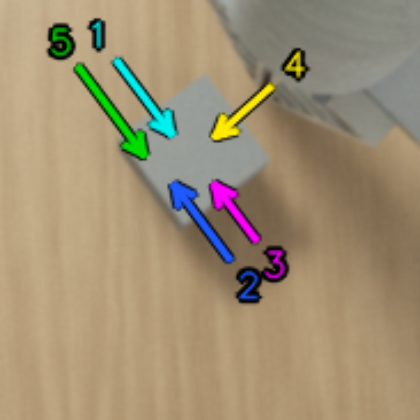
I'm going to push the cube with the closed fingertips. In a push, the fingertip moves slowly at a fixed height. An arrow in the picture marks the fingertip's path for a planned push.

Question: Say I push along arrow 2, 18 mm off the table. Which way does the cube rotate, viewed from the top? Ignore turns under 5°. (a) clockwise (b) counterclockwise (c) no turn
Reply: a
